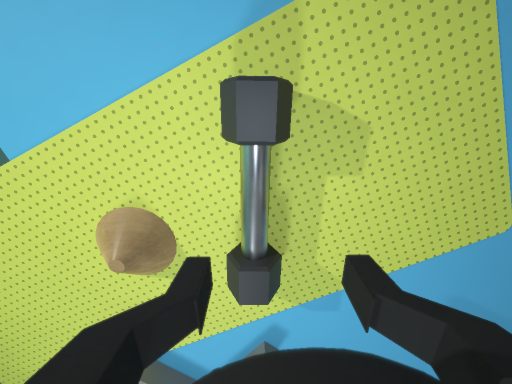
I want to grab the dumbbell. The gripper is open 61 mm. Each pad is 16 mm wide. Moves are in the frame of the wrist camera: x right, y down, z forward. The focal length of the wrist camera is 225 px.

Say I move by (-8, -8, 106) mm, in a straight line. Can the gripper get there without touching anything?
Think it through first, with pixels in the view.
Path of the gripper's tip: (277, 270) to (258, 222)
Height above the table: 111 mm to 9 mm
Nothing is in the way.
Answer: Yes

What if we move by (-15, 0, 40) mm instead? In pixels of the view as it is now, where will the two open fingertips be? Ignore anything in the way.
(200, 249) and (295, 248)

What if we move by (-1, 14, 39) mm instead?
(222, 271) and (317, 270)
